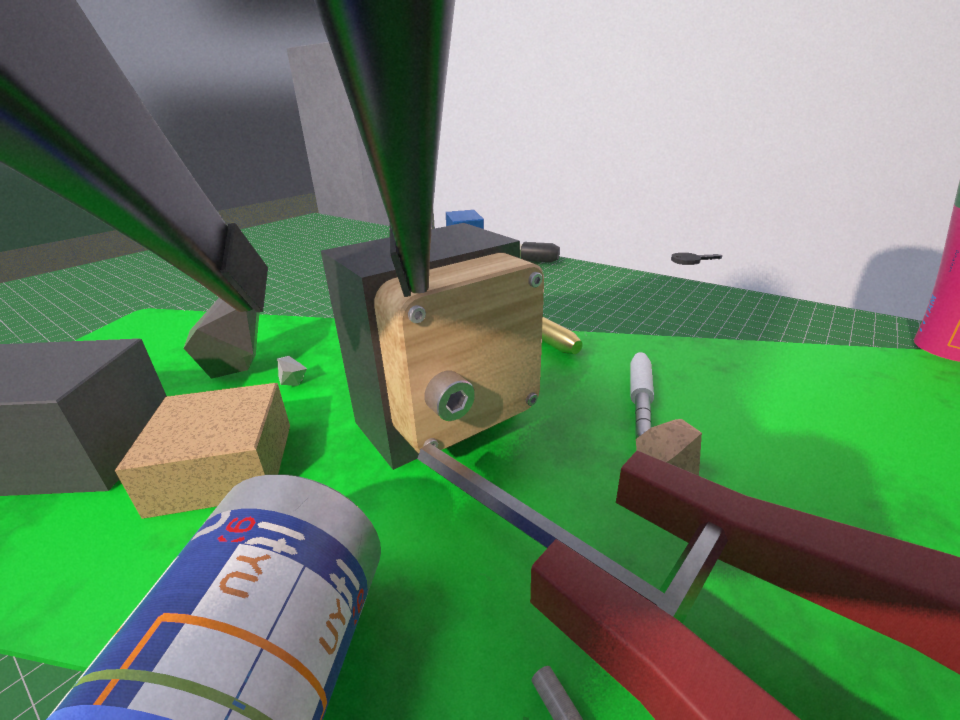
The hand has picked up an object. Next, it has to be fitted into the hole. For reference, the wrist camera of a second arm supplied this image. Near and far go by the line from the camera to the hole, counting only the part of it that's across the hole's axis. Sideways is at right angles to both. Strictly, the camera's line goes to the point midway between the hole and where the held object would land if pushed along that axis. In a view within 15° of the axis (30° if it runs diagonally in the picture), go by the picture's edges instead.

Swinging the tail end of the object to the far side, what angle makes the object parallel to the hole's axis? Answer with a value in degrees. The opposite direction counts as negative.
-7
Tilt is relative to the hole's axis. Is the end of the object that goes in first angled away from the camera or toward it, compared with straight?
toward
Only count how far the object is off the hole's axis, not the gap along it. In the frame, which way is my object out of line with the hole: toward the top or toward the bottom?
bottom
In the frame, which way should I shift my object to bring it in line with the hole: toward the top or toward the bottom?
top
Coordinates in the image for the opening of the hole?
(457, 401)
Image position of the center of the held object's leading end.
(425, 452)
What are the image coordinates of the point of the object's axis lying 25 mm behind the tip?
(485, 492)
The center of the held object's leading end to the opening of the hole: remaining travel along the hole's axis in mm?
3.1 mm
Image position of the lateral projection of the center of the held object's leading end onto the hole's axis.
(462, 406)
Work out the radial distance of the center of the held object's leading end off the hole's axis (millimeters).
18.2 mm
